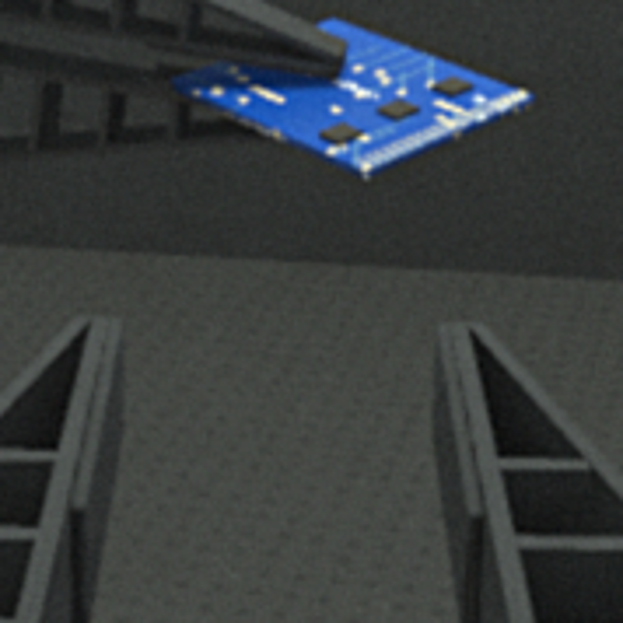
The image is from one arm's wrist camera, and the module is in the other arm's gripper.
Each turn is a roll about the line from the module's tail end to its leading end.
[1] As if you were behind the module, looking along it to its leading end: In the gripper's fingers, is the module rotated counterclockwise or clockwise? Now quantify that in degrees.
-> clockwise, 12.3°

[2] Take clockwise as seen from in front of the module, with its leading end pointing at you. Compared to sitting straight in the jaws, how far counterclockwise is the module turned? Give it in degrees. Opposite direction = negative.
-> 12.3

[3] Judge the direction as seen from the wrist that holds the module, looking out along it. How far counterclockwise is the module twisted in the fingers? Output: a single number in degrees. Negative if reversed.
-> -12.3

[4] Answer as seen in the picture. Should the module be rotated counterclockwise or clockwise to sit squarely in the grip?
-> clockwise
